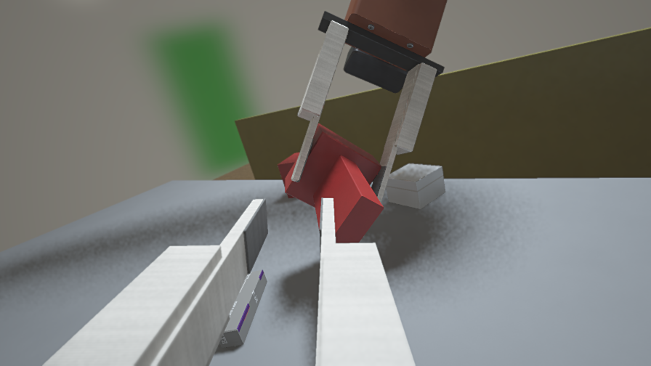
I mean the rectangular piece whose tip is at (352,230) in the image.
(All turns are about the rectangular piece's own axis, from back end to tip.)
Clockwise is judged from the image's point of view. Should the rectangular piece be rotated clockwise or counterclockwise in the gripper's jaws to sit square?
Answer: Counterclockwise
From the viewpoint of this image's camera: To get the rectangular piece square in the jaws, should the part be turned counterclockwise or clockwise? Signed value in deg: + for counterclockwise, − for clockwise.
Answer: 10
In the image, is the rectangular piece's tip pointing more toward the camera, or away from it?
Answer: Toward
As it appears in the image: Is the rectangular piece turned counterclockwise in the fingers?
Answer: No
